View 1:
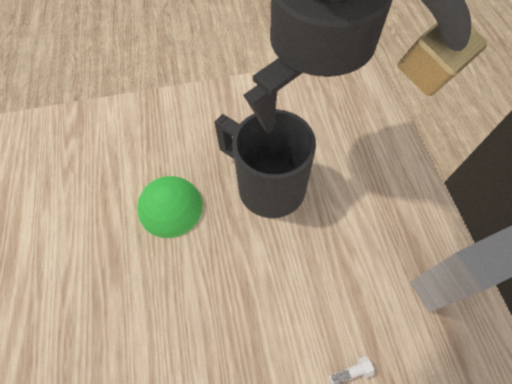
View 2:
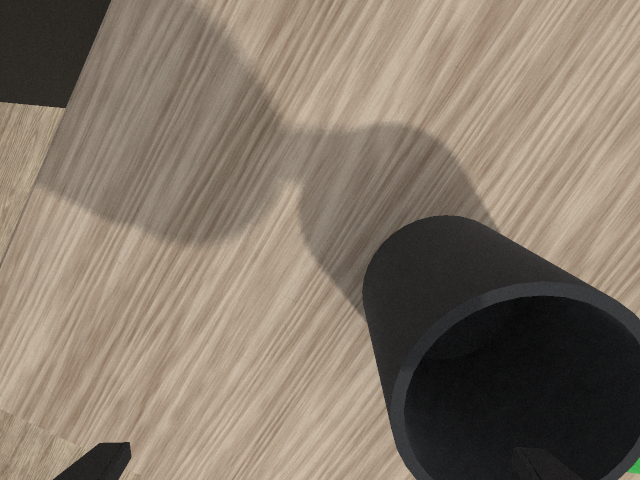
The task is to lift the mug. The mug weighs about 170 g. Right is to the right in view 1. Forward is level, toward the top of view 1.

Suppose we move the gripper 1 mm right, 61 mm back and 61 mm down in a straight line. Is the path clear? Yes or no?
No
